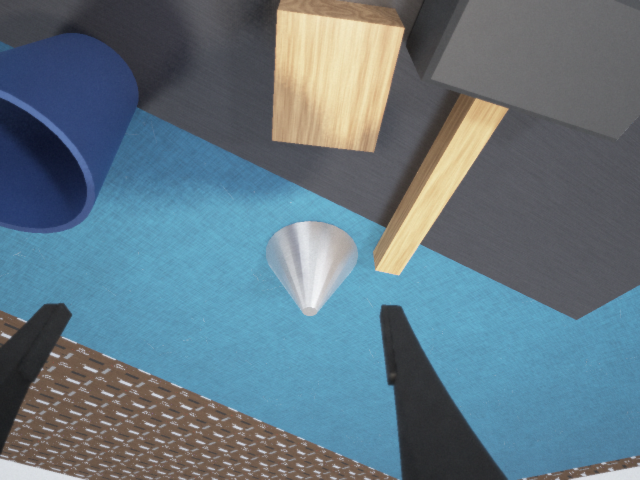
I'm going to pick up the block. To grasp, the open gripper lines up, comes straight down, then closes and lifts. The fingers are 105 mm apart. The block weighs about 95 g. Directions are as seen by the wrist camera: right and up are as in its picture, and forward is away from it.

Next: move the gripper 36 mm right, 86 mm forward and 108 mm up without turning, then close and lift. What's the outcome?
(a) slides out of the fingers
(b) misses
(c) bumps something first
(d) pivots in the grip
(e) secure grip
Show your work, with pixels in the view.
Open fingertips: (231, 86) and (420, 86)
Their height above the table: 31 mm
Way in: clear.
The fingers overlap it by 5 mm from their tips.
Width at the pads: 63 mm
Once gripped, the pads press on it about 5° from head-on.
Weight: about 95 g
Center of mass: (331, 77), 1 mm horizontally from the middle of where it's gripped
The pads can hold that.
Answer: e

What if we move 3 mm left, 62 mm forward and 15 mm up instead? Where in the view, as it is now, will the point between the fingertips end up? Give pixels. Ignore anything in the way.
(247, 256)

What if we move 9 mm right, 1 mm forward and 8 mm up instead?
(250, 285)

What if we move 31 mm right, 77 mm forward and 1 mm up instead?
(317, 281)

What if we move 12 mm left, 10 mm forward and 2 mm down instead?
(196, 308)
